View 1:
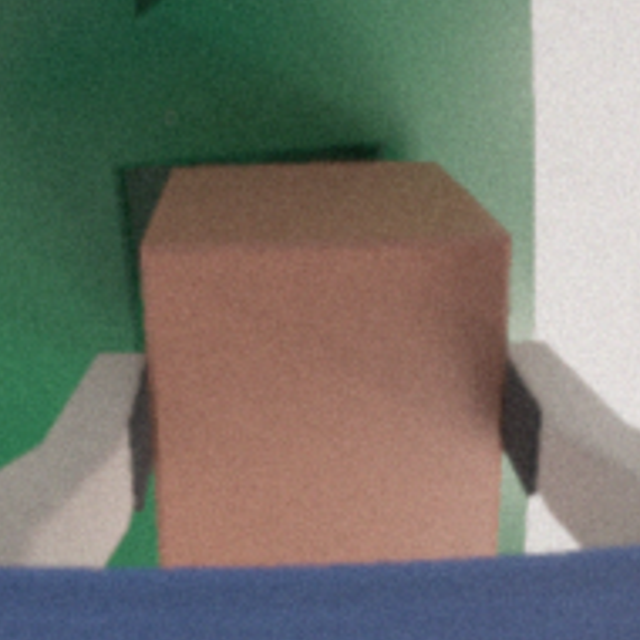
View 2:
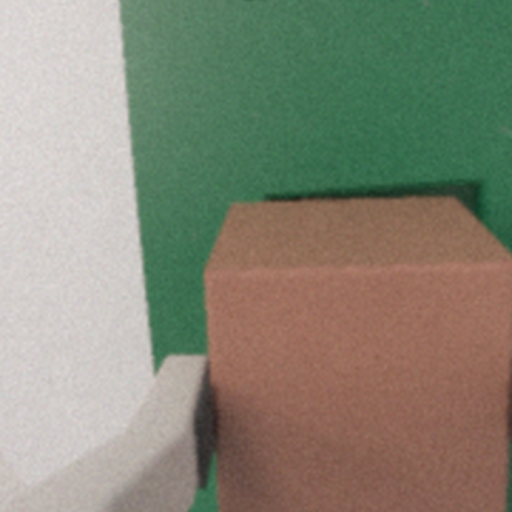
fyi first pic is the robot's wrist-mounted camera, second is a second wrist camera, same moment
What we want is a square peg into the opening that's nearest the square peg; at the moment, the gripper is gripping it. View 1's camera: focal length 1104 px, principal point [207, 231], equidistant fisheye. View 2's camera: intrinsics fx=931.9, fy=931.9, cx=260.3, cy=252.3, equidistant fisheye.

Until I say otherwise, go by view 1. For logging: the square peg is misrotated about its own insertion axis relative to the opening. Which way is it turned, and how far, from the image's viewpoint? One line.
clockwise 3 degrees
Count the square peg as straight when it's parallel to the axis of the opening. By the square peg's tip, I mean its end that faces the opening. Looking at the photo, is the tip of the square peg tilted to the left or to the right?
To the right.
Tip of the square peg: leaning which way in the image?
Right
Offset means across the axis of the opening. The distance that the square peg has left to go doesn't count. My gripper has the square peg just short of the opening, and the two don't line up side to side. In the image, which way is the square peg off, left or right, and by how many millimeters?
Right, 7.0 mm
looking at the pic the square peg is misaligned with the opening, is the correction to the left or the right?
to the left
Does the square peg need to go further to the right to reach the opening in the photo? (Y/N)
N
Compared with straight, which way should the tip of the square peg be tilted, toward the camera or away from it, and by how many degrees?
Toward the camera, 6°
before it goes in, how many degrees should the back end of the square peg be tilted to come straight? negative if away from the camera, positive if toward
-6°
